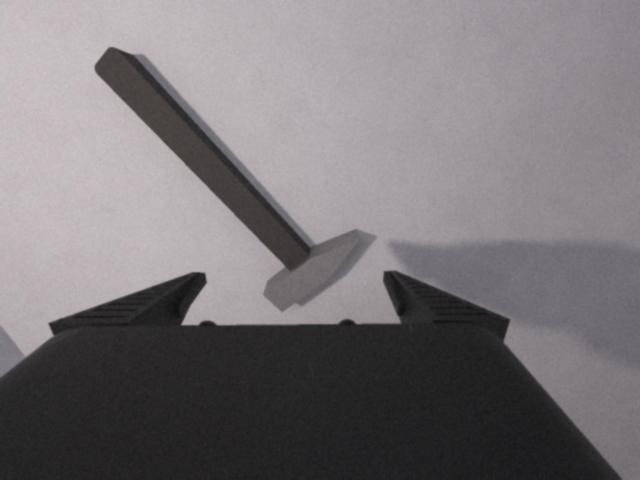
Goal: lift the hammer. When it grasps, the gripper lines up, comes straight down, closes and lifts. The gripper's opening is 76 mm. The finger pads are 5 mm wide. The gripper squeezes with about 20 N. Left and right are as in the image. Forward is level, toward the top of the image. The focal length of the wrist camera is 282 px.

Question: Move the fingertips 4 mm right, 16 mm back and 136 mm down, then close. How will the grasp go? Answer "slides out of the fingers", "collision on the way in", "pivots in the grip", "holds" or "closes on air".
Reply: collision on the way in

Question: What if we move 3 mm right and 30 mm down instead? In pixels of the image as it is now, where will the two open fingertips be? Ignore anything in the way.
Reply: [233, 248] and [376, 247]

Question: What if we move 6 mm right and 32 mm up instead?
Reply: [190, 326] and [424, 324]

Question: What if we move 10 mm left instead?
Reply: [182, 277] and [359, 276]

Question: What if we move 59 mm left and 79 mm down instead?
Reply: [162, 220] and [273, 220]

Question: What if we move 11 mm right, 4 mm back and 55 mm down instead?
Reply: [258, 238] and [380, 238]

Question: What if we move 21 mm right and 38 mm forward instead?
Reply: [247, 189] and [446, 188]

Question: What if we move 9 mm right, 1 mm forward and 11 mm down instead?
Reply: [234, 264] and [397, 263]

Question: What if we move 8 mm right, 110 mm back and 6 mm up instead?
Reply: [246, 456] and [383, 454]
